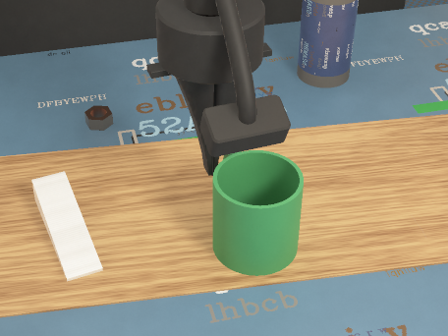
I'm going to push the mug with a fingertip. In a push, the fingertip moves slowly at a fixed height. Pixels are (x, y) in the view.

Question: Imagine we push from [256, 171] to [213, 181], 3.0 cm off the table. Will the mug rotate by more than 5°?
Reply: Yes.
